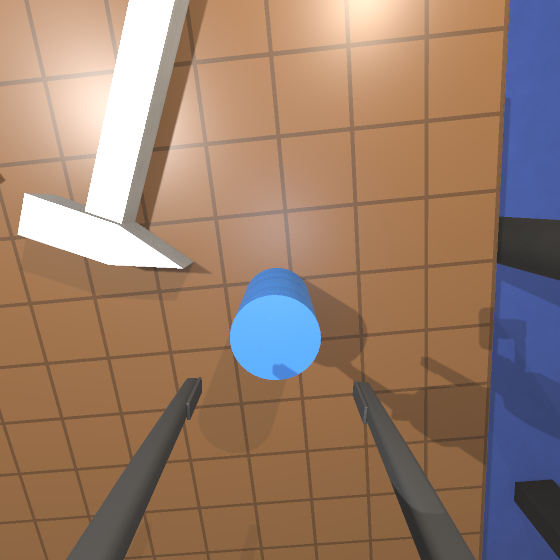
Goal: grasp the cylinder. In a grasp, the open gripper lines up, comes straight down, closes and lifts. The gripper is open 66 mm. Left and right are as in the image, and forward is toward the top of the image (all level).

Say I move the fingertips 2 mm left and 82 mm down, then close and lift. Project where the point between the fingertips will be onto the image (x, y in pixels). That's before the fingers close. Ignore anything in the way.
(276, 321)

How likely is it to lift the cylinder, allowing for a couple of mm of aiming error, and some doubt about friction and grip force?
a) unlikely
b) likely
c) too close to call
b

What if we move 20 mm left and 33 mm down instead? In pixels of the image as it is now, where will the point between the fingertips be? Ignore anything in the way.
(240, 352)

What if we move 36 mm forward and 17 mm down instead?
(277, 296)

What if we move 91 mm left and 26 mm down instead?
(101, 357)

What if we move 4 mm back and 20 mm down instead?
(277, 372)

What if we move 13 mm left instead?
(247, 385)

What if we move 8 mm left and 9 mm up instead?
(258, 398)

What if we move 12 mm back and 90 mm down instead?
(279, 332)

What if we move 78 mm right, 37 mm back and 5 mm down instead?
(441, 451)
